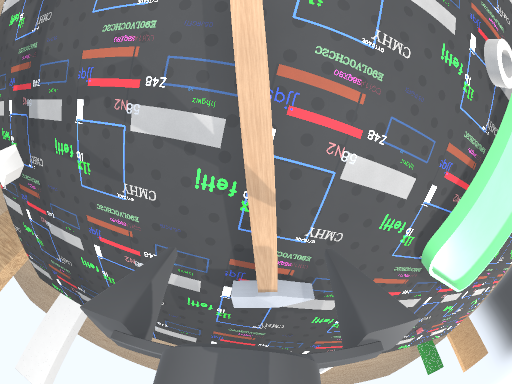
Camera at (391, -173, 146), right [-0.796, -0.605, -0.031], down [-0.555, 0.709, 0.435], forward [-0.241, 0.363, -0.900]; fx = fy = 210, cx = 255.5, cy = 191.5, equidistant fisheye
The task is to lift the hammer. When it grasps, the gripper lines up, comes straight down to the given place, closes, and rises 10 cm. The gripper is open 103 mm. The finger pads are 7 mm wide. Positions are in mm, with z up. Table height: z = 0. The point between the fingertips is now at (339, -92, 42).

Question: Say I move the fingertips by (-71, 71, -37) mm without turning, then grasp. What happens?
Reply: It slips out as the fingers close.

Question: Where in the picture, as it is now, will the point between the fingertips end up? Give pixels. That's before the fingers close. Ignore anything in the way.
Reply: (265, 296)

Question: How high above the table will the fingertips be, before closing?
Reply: 5 mm

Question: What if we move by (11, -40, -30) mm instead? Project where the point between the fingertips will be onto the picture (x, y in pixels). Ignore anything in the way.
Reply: (272, 182)

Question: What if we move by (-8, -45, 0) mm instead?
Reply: (305, 214)

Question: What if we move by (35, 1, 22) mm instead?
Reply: (193, 250)
